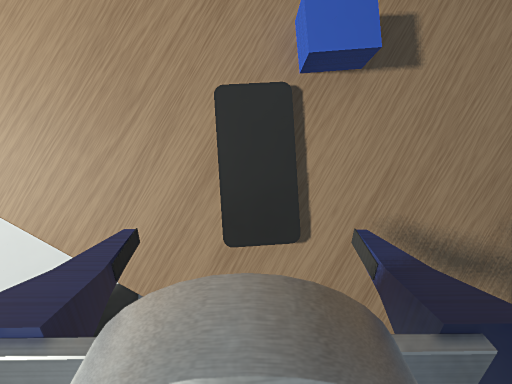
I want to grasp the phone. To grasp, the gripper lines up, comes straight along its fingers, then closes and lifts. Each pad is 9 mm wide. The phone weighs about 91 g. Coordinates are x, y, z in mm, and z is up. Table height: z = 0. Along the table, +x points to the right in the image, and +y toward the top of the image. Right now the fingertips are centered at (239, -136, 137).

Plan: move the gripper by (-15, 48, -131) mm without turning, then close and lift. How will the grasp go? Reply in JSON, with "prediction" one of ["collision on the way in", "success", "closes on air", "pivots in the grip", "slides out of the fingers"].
{"prediction": "collision on the way in"}

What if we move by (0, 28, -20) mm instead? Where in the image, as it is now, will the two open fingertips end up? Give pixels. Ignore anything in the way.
(152, 180) and (339, 181)

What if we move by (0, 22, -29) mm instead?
(158, 190) and (334, 192)

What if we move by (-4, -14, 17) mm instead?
(113, 275) and (358, 274)

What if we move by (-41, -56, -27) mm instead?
(87, 322) and (267, 321)

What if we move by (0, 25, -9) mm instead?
(145, 185) and (346, 187)

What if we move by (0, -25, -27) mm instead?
(157, 268) and (335, 268)

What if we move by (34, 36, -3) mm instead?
(209, 163) and (415, 165)

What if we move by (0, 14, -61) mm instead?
(172, 201) and (320, 202)
